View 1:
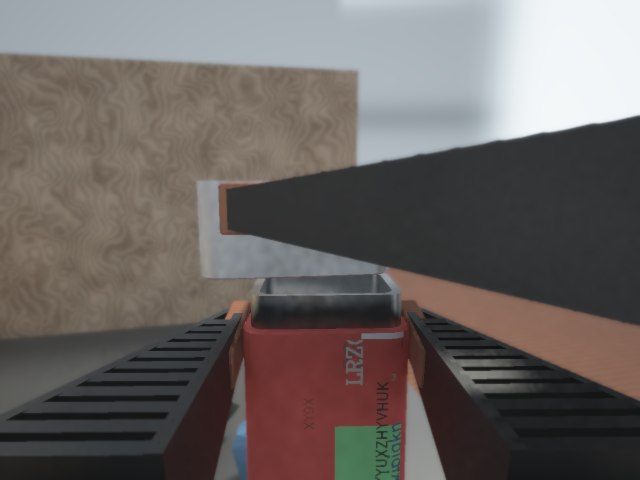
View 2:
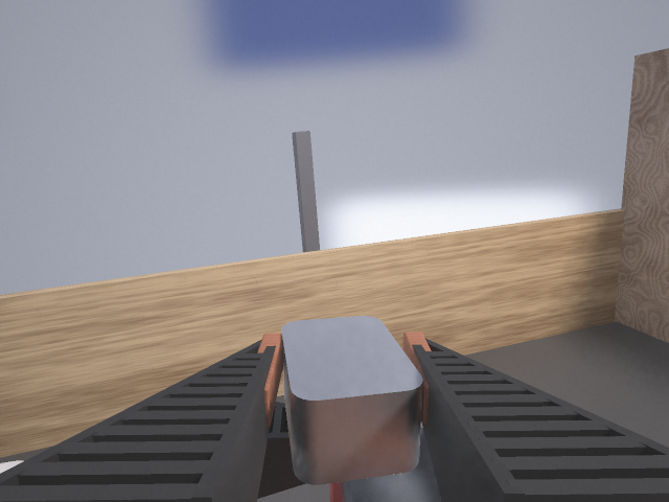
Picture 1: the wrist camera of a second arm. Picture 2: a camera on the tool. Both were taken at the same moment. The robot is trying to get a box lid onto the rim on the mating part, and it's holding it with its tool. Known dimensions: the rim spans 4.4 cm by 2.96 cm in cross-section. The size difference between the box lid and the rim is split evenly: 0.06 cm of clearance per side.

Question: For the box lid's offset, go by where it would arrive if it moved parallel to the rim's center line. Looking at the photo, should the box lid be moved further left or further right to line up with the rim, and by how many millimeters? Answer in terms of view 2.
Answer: Further right, 15 mm
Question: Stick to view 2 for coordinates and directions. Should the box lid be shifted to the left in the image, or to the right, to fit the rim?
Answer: It should be shifted to the right.
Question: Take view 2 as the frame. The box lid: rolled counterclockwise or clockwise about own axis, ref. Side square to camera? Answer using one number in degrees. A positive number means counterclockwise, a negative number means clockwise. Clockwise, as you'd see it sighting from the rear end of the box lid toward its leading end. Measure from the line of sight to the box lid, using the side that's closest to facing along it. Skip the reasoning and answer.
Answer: +11.4
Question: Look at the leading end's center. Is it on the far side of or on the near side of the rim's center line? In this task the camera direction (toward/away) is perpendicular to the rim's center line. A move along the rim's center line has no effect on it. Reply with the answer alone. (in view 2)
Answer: Far side
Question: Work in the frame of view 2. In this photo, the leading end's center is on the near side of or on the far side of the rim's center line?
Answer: Far side
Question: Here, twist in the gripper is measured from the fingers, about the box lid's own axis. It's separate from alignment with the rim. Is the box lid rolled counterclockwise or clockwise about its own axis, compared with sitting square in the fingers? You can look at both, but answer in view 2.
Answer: Counterclockwise
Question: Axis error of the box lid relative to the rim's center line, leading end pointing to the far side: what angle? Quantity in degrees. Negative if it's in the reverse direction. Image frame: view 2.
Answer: 0.0
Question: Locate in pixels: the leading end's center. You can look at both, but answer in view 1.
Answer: [293, 264]
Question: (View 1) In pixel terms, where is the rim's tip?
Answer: [324, 282]
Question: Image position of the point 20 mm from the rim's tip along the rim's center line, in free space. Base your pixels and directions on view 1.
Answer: [324, 219]
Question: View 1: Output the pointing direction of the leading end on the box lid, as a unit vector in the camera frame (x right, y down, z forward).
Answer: [0.00, 0.99, 0.14]
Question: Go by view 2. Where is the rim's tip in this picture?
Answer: [393, 465]
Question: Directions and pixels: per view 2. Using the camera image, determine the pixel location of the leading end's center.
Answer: [343, 421]
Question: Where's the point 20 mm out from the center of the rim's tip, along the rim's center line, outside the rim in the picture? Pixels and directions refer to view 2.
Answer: [395, 403]
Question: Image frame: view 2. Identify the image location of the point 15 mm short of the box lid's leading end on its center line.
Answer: [343, 375]
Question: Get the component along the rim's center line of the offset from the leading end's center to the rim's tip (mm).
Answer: 9
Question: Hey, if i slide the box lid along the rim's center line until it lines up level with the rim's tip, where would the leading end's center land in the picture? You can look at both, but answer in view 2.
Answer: [343, 446]
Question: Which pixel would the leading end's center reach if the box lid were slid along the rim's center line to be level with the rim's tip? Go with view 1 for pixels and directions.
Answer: [293, 294]
